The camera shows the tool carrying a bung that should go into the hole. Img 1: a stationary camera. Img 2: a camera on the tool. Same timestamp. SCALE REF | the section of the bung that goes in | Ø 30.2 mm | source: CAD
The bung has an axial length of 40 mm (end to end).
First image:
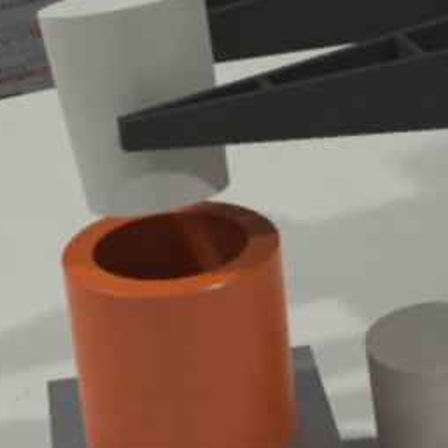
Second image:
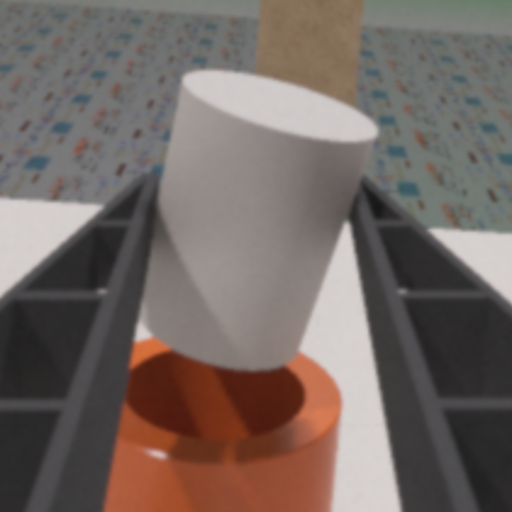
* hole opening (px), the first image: [170, 245]
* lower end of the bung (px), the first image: [158, 195]
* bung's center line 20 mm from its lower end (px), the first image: [139, 96]
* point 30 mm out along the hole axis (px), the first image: [153, 104]
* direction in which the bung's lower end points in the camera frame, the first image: [0.19, 0.96, 0.23]
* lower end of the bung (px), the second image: [218, 325]
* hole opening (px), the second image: [214, 388]
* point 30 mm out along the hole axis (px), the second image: [224, 222]
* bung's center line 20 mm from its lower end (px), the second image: [249, 216]
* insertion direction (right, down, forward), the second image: [-0.07, 0.96, 0.27]
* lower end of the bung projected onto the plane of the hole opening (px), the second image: [214, 385]
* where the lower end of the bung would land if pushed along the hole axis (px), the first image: [165, 246]
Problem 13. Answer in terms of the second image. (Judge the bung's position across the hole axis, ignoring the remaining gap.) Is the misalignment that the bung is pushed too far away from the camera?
Yes
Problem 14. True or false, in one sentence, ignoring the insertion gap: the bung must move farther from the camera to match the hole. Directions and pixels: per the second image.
False, it must not move farther from the camera.
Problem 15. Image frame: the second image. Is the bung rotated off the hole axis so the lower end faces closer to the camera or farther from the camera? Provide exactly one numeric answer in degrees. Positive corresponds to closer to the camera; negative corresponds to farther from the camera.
1
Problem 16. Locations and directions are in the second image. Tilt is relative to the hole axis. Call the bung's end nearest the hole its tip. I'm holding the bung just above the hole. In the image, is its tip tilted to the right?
No
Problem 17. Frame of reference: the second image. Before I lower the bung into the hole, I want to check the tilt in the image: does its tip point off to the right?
No
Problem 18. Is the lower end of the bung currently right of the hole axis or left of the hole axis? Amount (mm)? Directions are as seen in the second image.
0.0 mm
